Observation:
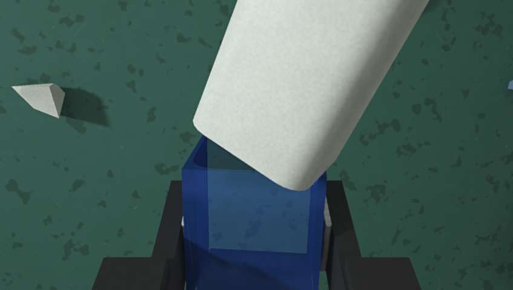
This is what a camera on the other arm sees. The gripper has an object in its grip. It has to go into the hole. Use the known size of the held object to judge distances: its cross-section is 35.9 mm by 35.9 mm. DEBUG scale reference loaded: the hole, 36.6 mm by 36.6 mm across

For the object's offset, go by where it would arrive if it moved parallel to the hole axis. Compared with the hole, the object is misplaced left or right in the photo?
Right
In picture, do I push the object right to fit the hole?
No
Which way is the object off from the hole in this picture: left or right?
right
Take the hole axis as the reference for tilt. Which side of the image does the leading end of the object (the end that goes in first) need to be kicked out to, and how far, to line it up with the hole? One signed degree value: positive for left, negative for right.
-21°
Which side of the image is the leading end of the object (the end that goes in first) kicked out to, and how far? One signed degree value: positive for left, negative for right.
21°
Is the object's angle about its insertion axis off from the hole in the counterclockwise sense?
No.
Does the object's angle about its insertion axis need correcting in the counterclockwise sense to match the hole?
Yes.
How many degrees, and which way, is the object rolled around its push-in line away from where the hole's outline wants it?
23° clockwise.
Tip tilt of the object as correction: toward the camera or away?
As correction, the tip should be tilted 11° toward the camera.
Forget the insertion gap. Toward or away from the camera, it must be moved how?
Away from the camera
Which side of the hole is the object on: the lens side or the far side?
the lens side
